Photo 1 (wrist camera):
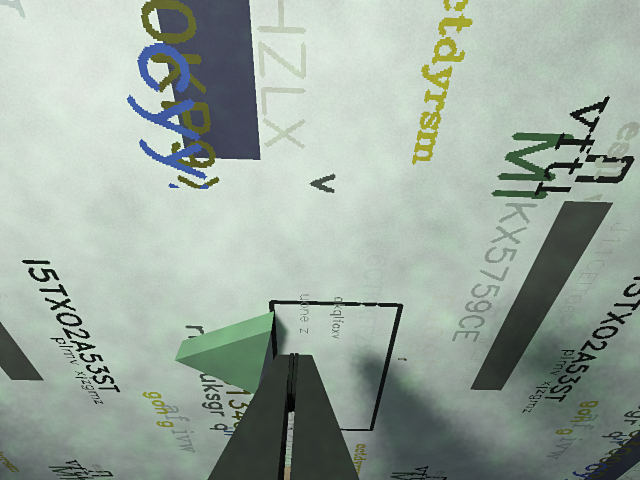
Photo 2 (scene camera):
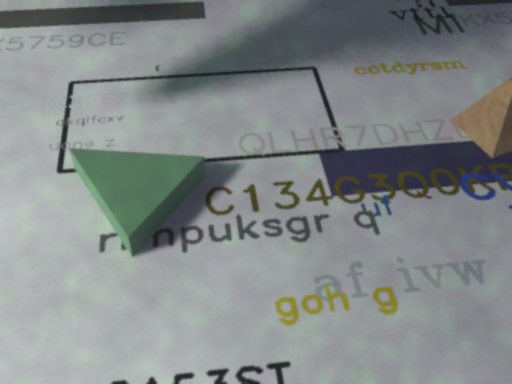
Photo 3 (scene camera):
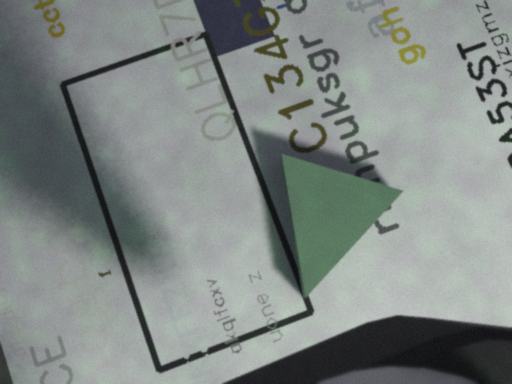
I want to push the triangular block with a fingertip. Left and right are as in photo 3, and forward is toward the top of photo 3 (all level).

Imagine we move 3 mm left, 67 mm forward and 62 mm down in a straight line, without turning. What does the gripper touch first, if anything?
The triangular block
